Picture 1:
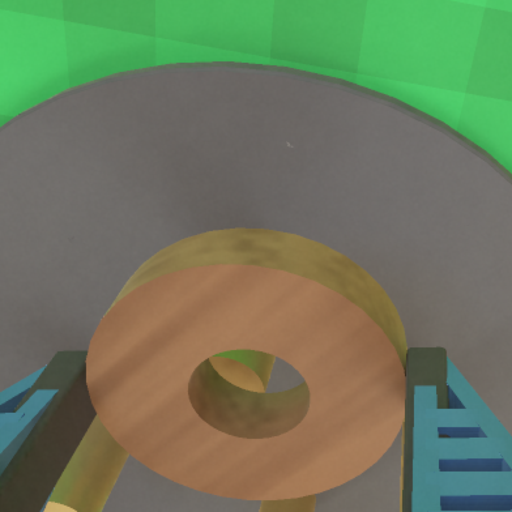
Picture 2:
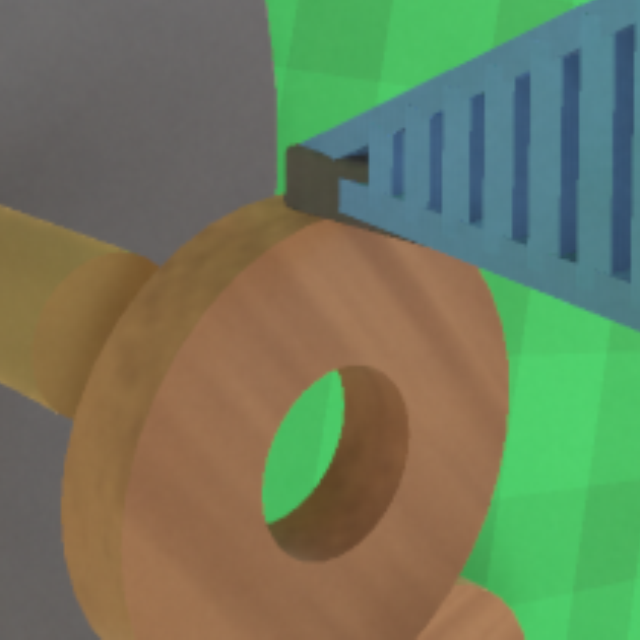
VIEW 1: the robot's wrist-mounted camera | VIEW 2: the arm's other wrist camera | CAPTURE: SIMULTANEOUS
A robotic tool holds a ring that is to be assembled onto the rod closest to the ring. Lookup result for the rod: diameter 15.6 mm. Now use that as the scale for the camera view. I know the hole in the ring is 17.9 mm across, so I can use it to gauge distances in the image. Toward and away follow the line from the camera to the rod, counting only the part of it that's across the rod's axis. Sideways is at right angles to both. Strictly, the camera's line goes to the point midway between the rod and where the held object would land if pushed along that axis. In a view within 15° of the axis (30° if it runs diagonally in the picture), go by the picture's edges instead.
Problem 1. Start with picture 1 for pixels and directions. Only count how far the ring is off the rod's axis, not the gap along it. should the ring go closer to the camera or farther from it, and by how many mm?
farther from the camera, 17.6 mm

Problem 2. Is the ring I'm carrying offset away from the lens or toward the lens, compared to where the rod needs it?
It's offset toward the lens.

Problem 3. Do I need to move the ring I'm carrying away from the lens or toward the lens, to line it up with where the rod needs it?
I need to move it away from the lens.

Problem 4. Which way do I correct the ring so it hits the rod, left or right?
left

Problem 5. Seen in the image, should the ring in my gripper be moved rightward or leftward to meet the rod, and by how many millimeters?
Leftward, 4.5 mm

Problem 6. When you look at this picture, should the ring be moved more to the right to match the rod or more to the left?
left
